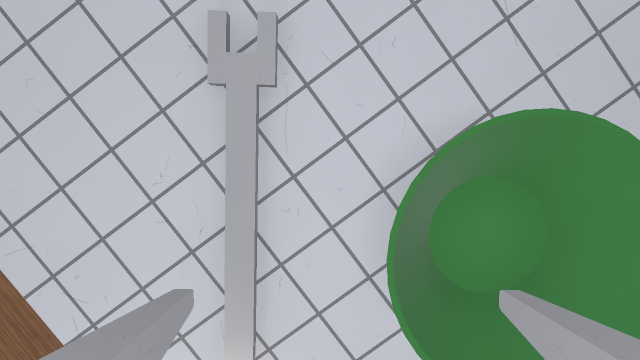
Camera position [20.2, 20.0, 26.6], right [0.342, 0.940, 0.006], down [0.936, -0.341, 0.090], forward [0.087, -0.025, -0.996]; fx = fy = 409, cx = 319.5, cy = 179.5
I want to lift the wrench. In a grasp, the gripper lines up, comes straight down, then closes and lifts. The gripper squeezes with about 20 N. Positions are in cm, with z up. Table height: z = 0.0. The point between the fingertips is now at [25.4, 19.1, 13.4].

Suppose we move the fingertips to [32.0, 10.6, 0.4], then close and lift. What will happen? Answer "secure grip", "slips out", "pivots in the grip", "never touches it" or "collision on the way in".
pivots in the grip
